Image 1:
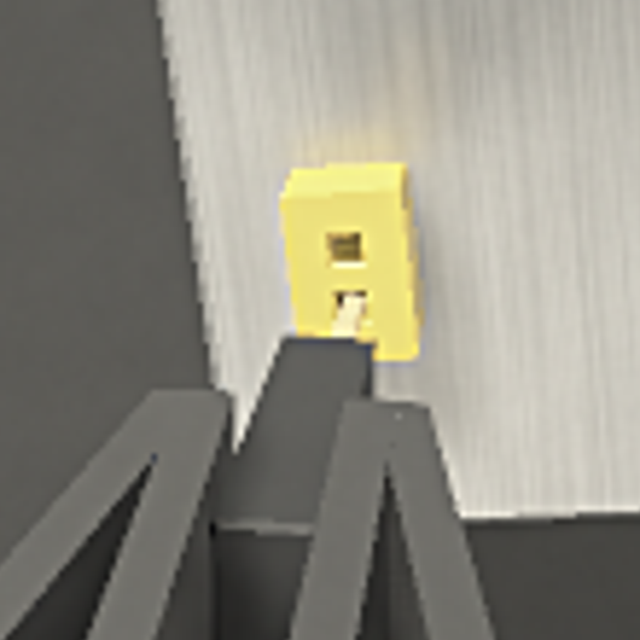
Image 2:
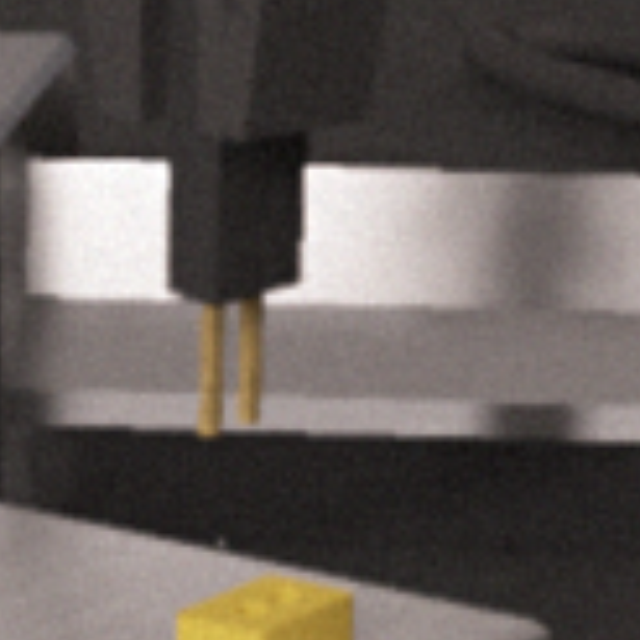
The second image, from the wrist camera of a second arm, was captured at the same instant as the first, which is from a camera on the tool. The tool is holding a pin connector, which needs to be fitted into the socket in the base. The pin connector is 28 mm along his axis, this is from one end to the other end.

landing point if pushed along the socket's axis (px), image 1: (375, 251)
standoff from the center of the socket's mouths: 11.5 mm
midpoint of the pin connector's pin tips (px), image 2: (229, 427)
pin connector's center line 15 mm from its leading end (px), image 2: (236, 192)
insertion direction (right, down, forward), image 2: [-0.01, 0.96, 0.26]
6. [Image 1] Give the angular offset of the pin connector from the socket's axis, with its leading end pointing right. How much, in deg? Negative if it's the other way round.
2
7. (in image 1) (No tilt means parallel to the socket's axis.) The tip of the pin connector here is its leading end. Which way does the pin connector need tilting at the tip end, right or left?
Left
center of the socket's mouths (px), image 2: (265, 602)
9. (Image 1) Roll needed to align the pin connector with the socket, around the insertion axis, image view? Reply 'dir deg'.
ccw 7
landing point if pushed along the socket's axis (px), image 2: (230, 604)
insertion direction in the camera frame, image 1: [0.12, -0.37, 0.92]
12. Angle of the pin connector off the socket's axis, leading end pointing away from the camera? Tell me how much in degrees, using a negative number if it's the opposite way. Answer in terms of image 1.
-1
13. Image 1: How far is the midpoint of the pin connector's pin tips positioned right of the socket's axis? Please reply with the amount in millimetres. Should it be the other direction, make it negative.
1.0
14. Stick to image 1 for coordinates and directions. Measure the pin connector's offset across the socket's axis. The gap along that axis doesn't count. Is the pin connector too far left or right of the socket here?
right
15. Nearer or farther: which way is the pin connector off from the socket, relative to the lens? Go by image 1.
Nearer
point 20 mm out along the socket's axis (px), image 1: (307, 436)
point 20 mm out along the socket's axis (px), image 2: (265, 293)
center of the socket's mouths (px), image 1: (349, 278)
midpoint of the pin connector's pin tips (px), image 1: (354, 335)
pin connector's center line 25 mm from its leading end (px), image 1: (274, 576)
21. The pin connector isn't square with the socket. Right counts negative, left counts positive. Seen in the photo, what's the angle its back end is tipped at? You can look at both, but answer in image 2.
-2°
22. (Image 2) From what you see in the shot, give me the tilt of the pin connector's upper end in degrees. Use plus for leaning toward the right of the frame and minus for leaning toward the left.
2°
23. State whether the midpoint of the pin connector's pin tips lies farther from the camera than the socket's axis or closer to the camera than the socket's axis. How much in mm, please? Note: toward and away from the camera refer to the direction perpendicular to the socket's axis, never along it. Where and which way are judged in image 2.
closer, 0.3 mm
